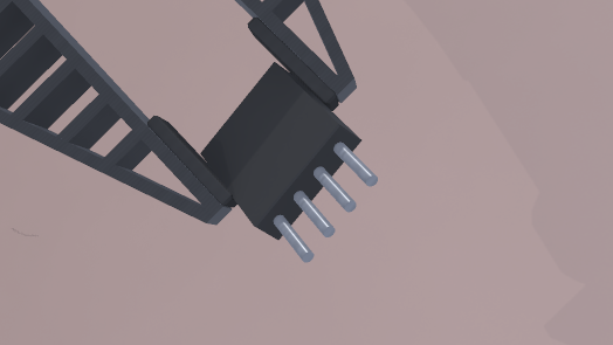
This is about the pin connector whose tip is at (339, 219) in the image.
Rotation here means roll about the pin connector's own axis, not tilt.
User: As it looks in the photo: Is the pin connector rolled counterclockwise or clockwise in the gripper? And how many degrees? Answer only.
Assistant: 9° counterclockwise
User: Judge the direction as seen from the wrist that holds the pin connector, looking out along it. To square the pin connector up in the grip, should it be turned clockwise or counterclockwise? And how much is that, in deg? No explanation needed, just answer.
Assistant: 9° counterclockwise
